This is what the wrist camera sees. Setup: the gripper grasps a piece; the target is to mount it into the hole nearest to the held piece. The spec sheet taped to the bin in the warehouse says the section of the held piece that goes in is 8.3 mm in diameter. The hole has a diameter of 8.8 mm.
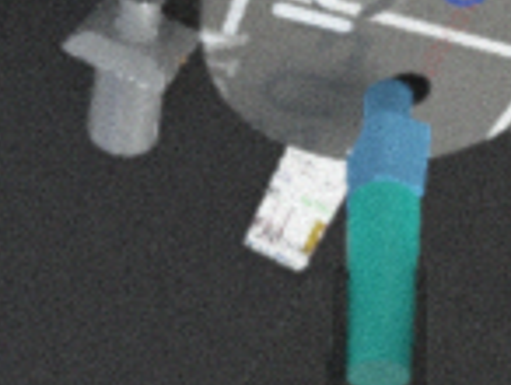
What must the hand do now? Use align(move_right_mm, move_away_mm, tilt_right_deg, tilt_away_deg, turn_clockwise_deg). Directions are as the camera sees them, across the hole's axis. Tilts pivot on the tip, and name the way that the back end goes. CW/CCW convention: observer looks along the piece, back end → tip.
align(3.3, 0.0, 7, 5, 0)
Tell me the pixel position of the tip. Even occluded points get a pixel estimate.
(388, 96)
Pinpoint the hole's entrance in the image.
(406, 90)
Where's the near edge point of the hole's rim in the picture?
(404, 72)
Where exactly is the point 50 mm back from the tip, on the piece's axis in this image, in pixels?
(380, 335)
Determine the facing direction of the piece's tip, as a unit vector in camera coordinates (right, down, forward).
[0.03, -0.81, 0.58]
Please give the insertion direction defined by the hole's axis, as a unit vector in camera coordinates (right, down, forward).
[-0.10, -0.85, 0.52]
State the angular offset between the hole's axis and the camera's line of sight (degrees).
47°
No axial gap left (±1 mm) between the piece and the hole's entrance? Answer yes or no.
yes
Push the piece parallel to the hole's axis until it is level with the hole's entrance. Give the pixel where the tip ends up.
(388, 93)
